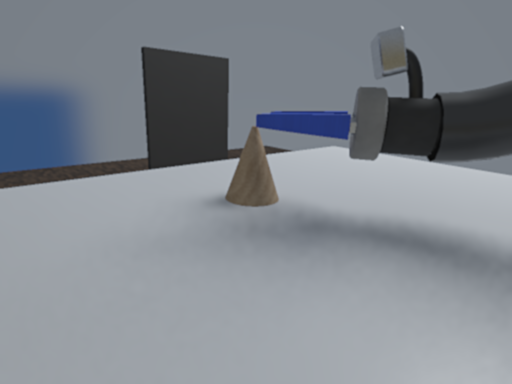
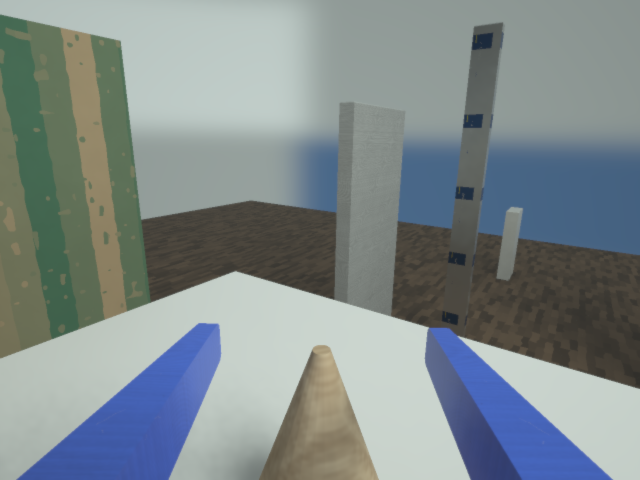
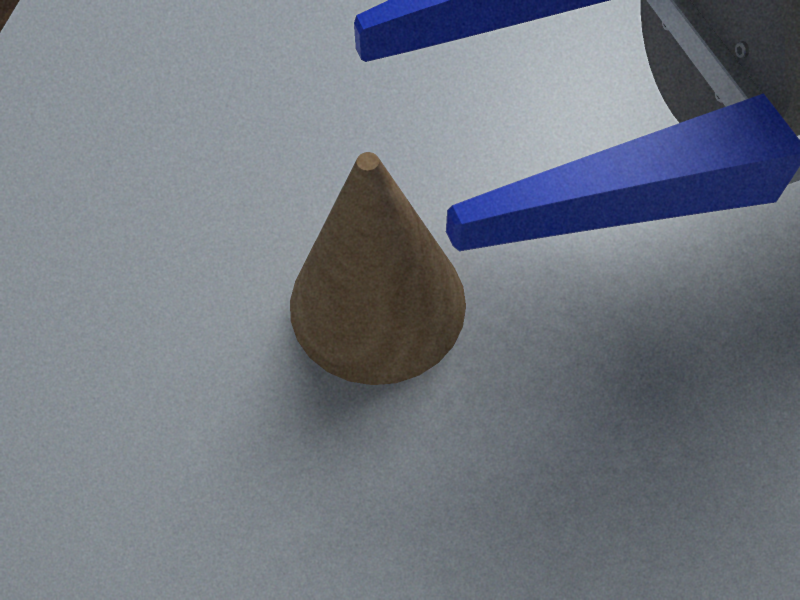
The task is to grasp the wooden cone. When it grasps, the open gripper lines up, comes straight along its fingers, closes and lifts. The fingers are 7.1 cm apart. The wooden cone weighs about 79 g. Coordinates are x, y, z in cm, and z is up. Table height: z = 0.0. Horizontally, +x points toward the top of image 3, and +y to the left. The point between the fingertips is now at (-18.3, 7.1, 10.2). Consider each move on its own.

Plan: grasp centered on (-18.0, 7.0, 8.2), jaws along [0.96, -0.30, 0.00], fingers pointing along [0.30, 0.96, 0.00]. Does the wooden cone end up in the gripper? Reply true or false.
false

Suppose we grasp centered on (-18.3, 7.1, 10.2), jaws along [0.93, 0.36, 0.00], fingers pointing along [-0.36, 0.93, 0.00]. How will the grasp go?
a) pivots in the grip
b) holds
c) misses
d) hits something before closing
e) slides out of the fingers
c
